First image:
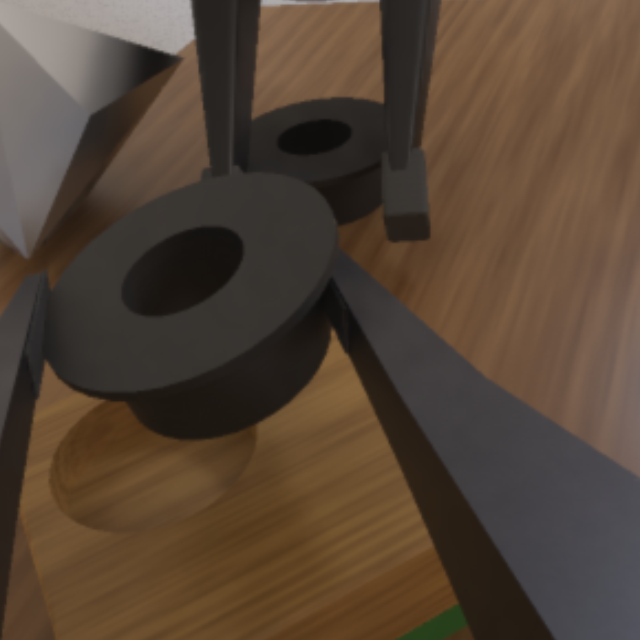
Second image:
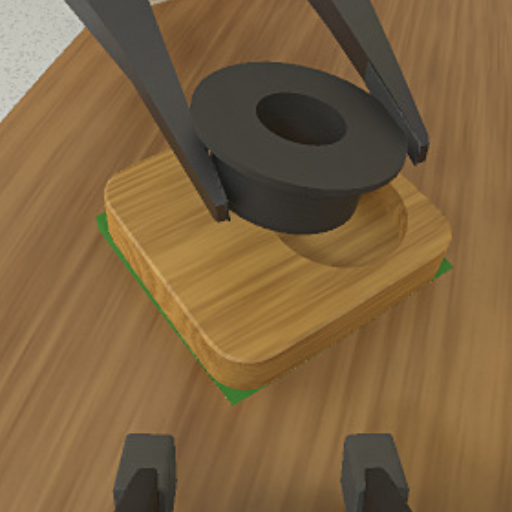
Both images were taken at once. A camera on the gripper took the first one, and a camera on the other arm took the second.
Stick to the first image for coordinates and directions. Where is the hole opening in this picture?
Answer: [152, 446]
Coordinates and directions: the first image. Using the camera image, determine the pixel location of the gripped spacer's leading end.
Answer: [225, 350]
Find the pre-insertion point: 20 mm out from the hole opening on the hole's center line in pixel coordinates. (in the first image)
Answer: [122, 360]
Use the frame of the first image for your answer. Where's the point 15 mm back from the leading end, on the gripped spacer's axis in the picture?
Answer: [191, 288]
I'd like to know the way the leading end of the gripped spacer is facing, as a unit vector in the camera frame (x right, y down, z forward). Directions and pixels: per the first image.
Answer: [0.39, 0.77, 0.51]
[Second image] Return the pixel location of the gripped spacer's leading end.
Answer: [283, 181]
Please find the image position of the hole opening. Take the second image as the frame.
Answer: [338, 210]
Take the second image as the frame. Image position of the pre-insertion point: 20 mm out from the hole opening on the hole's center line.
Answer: [350, 158]
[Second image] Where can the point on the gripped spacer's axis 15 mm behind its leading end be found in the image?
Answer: [297, 132]
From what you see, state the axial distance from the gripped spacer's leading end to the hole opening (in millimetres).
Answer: 16.4 mm
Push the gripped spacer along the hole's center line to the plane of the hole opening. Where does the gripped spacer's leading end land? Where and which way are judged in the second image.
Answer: [278, 223]
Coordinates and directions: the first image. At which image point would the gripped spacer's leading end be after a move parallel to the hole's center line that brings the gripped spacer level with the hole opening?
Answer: [245, 422]
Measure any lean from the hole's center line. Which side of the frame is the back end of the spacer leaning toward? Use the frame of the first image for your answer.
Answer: Left
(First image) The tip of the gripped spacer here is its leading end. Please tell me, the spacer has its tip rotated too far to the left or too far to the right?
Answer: Too far to the right.
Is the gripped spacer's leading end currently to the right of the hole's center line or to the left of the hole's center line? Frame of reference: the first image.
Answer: Right
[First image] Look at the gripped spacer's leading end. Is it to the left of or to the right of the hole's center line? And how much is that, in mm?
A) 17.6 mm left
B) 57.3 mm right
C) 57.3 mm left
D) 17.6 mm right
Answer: D
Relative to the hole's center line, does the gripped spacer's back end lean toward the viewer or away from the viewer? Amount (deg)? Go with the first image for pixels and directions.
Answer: Toward, 4 degrees
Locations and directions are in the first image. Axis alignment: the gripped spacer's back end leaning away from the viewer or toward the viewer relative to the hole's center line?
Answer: Toward
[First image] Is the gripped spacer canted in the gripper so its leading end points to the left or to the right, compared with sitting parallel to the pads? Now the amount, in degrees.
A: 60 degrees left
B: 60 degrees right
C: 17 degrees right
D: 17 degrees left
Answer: C
